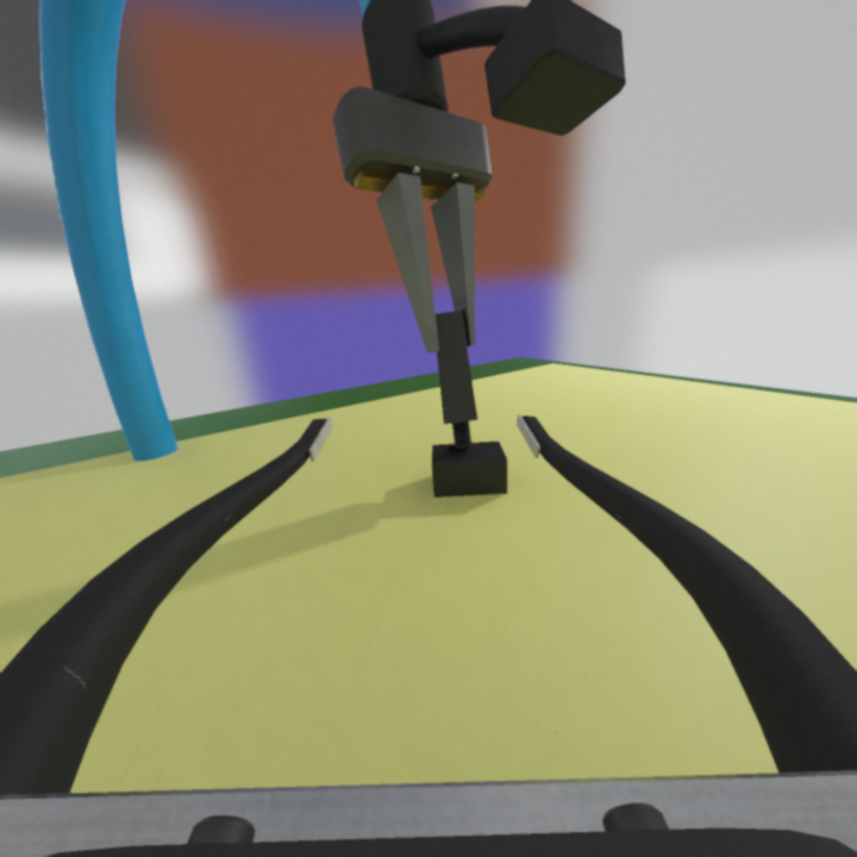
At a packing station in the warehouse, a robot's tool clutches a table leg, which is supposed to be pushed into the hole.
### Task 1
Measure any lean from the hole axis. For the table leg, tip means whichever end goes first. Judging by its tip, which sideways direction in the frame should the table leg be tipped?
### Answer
Left

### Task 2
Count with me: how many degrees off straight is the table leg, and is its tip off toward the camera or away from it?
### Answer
7 degrees, toward the camera.

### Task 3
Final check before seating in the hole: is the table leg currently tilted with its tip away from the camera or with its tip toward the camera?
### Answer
It is tilted with its tip 7° toward the camera.

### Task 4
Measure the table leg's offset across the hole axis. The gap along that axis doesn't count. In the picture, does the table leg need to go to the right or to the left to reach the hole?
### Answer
It needs to go to the left.

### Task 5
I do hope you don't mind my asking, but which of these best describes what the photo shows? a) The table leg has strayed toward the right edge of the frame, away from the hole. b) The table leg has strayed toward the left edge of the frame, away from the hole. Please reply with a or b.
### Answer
a

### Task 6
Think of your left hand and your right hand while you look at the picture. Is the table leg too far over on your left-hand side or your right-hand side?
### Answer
It's too far over on the right-hand side.
